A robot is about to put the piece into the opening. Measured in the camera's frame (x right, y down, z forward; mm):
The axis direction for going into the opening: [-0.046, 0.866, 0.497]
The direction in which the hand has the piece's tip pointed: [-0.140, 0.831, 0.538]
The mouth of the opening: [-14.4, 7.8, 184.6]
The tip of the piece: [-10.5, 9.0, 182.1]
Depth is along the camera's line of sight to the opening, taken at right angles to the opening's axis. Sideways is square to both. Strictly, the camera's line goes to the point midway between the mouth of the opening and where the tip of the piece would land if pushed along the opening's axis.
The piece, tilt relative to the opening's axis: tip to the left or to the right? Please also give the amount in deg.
5° left
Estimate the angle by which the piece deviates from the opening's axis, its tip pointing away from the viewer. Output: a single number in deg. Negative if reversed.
3
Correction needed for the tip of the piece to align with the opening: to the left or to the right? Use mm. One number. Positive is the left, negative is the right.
3.8
